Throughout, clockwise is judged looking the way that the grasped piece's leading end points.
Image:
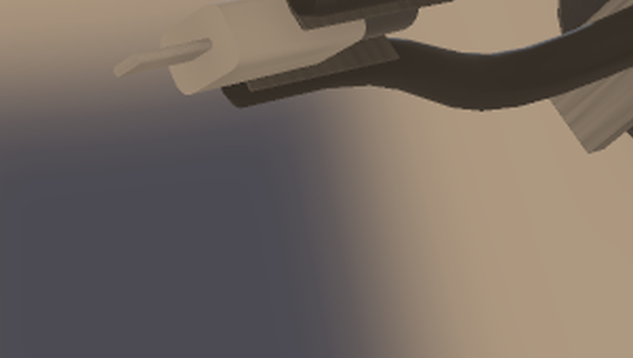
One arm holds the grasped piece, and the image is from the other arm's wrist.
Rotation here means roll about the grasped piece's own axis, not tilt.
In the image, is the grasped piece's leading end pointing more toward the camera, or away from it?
Toward

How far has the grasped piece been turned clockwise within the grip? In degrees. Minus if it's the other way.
-14
